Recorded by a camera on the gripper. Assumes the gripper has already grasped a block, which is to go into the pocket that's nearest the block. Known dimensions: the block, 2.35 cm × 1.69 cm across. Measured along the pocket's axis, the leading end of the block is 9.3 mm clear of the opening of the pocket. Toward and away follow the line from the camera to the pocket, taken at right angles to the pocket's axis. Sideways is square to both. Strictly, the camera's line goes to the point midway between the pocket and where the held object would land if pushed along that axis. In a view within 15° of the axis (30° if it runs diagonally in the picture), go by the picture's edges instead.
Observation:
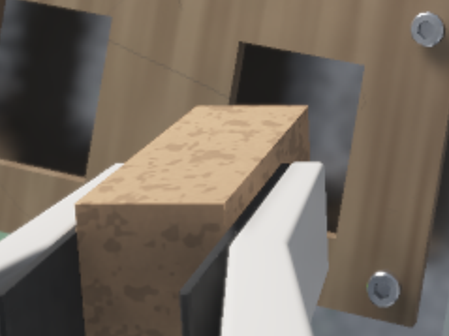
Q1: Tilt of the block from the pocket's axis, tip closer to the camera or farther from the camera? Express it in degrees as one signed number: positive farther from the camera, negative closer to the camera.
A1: 3.7
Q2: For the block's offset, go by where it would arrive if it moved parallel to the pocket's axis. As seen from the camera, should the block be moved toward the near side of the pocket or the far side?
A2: near
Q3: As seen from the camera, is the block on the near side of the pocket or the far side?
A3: far
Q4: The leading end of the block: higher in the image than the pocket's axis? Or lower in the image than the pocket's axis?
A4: lower
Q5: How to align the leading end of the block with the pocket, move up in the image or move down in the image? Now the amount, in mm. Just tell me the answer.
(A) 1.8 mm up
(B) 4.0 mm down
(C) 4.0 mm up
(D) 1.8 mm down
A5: C
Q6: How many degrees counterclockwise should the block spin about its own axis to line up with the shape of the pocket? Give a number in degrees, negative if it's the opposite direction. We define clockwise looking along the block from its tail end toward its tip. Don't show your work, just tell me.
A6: -9.2
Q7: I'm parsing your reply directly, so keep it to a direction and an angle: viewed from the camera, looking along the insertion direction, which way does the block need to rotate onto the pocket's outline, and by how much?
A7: clockwise 9.2°
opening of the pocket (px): (286, 139)
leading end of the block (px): (256, 179)
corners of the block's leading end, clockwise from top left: (196, 106), (308, 106), (314, 251), (205, 252)
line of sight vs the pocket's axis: 26.2 degrees
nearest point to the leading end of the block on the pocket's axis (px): (260, 149)
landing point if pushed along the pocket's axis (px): (282, 167)
